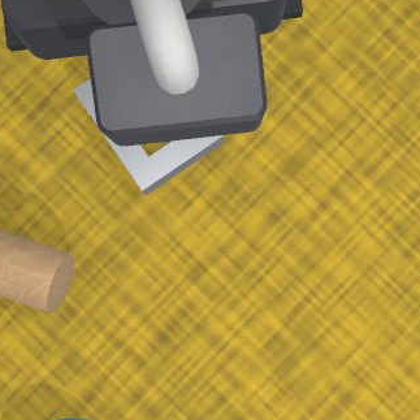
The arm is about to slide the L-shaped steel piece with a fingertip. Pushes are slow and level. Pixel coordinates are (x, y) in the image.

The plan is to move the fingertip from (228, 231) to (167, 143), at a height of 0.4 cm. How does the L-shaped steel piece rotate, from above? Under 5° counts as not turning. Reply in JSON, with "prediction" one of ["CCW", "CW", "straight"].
{"prediction": "CCW"}

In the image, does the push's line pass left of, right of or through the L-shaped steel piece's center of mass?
Right of it

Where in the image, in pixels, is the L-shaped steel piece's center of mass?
(144, 141)

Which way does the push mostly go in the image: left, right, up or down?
up
